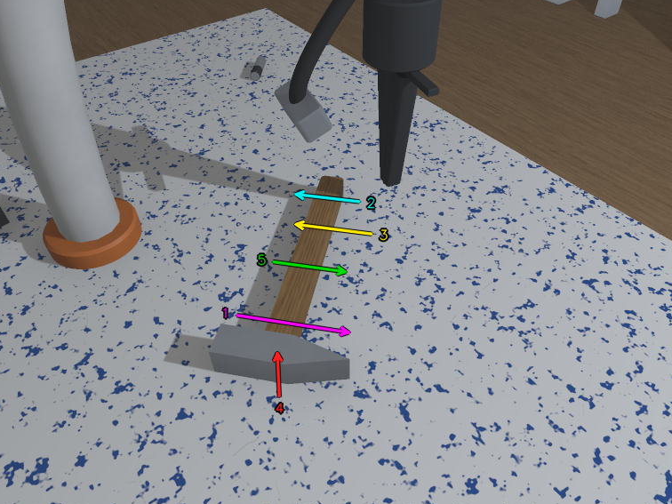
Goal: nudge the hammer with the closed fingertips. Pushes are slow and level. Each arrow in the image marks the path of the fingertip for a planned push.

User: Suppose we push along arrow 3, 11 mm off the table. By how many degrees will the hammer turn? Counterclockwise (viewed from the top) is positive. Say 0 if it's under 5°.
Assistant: 16
